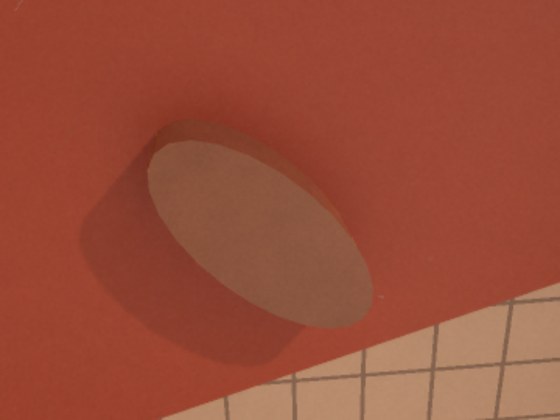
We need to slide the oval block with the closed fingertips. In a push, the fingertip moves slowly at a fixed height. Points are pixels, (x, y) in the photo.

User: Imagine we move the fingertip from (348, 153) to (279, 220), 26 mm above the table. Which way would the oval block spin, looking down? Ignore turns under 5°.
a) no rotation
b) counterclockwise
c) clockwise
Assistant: a
